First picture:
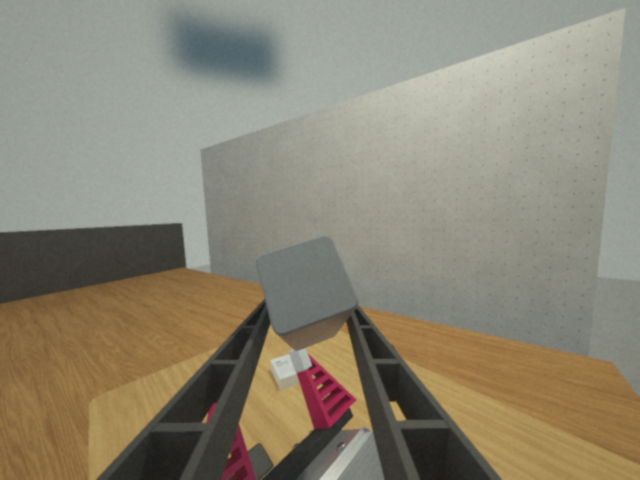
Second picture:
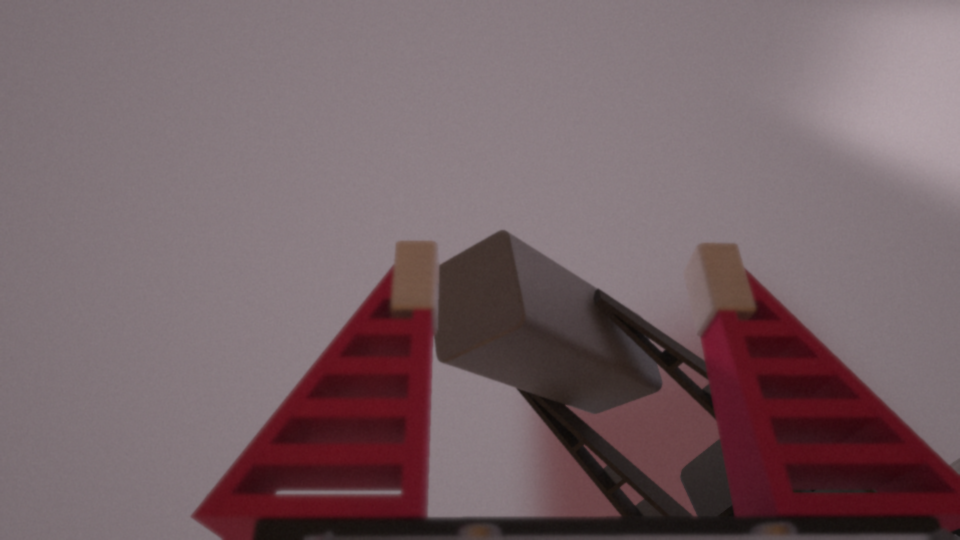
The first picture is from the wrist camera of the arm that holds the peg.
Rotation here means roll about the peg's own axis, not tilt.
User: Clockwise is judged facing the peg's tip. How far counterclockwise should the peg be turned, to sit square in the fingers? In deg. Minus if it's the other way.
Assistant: 20

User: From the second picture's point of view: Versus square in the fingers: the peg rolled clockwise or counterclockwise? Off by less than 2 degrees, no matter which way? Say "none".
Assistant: Clockwise

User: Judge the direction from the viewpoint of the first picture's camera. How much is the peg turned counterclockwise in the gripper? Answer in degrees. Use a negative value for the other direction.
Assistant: 20

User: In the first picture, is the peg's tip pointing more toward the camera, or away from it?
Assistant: Away
